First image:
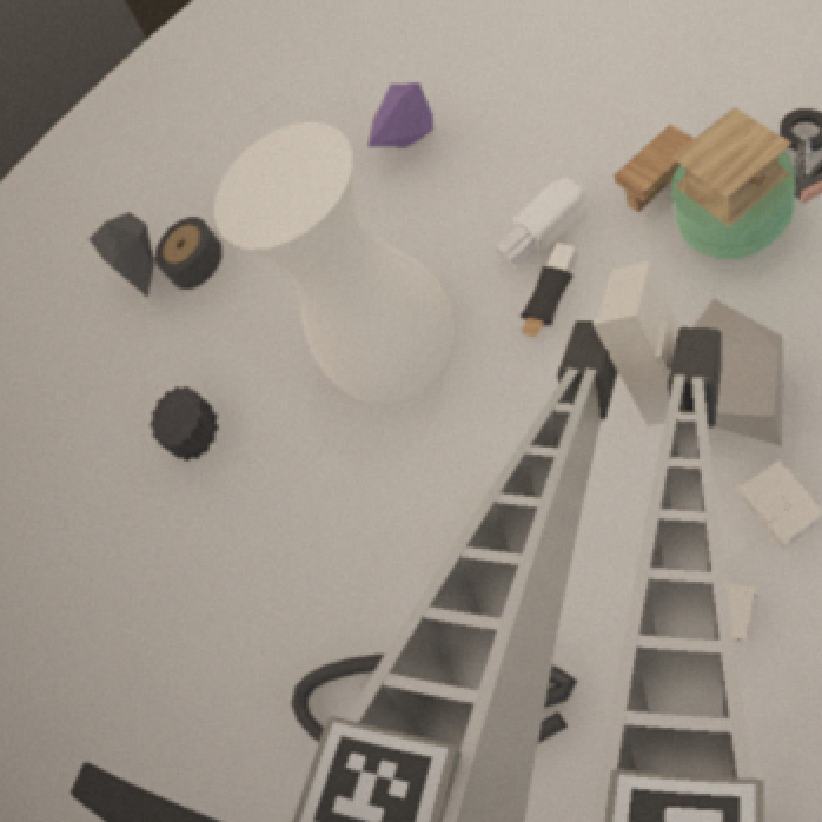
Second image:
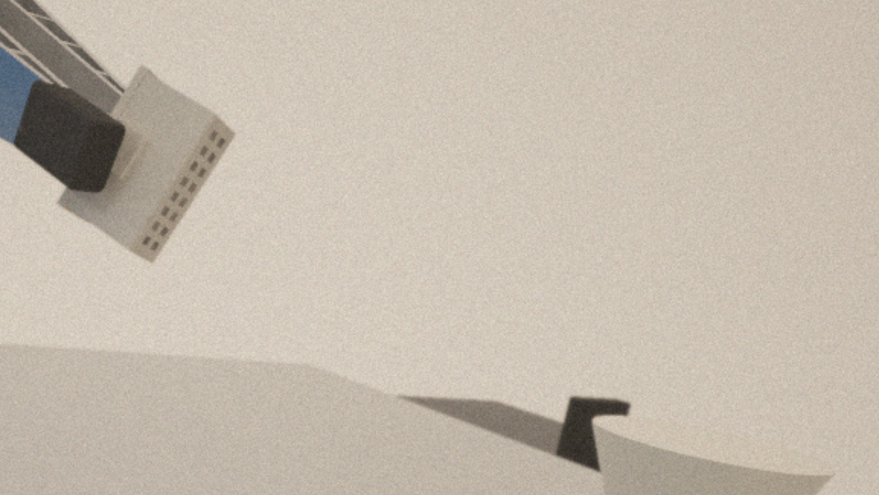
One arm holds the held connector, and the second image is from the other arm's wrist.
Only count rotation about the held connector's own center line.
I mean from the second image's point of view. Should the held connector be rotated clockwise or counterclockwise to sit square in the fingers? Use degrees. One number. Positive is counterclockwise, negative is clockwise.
18.3
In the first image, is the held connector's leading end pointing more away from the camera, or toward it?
away
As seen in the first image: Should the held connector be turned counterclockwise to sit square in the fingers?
no
